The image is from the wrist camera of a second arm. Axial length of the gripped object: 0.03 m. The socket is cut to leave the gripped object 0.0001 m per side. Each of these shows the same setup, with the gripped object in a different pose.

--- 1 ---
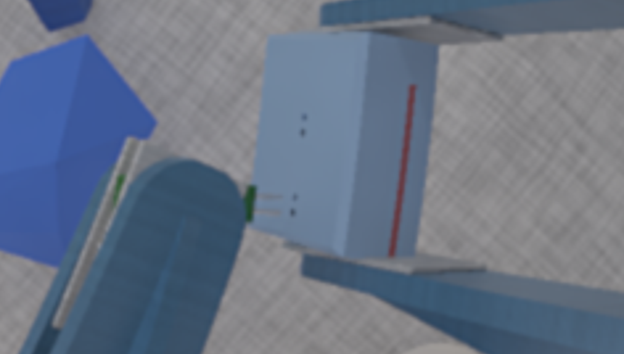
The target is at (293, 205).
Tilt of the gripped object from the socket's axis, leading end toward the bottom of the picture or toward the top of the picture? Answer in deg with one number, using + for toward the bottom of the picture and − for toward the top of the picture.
0
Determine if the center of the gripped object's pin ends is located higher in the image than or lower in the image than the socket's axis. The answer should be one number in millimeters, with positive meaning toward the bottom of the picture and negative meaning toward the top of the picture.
0.0
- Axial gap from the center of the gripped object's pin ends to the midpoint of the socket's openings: 2.7 mm

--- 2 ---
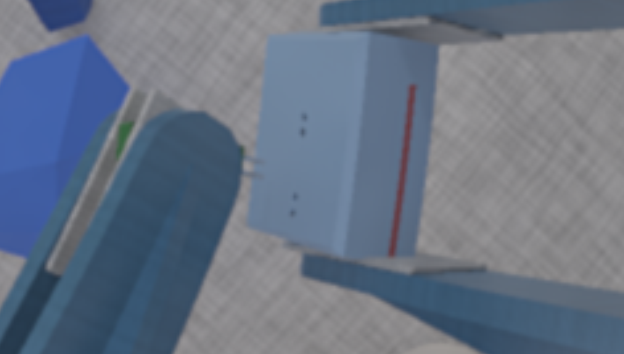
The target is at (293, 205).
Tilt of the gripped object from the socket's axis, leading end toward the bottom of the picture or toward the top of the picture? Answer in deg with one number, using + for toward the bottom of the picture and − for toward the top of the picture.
5
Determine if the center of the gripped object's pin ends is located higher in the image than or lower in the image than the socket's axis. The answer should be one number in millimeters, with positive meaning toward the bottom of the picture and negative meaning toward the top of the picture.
-5.7
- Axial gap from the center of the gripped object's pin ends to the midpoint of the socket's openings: 2.6 mm

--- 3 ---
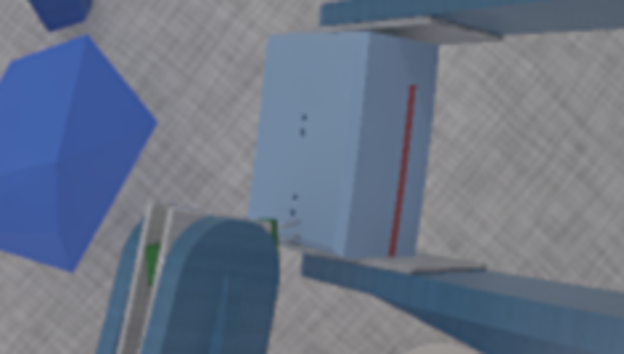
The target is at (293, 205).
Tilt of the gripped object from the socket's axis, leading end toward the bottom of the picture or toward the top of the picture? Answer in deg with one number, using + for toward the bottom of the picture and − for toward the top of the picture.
-12
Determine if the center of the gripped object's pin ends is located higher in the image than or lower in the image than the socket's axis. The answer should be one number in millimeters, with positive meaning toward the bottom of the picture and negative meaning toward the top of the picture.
3.9
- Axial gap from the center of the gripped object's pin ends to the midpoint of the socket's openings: 0.5 mm
